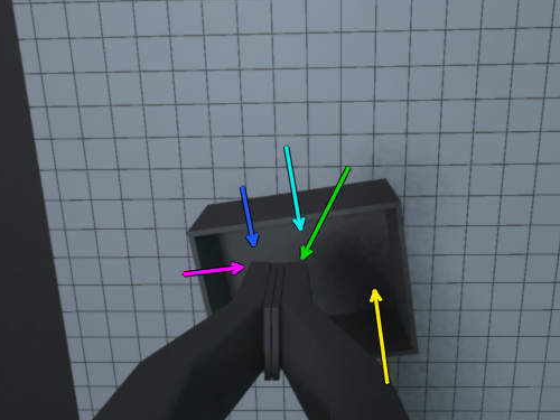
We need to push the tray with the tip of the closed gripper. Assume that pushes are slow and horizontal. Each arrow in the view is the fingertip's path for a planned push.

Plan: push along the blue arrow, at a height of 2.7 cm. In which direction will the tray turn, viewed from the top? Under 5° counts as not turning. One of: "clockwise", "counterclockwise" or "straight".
counterclockwise
